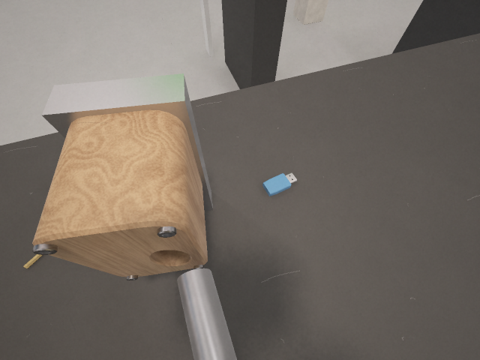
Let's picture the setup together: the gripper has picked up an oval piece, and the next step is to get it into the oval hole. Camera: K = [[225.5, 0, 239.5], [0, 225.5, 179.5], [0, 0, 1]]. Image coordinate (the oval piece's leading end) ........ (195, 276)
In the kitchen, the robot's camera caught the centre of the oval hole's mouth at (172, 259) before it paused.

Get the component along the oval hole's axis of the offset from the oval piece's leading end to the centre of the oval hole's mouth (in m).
0.008 m
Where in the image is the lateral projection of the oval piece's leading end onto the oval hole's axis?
(172, 280)
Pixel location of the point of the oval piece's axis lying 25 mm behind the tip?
(213, 348)
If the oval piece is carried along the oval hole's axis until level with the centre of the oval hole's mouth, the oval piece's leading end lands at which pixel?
(194, 255)
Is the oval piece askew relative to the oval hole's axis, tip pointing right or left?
Left
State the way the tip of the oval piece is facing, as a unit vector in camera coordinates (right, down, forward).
[-0.35, -0.81, 0.47]
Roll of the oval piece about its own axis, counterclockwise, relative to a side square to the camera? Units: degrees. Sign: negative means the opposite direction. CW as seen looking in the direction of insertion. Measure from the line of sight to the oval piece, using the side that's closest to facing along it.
7
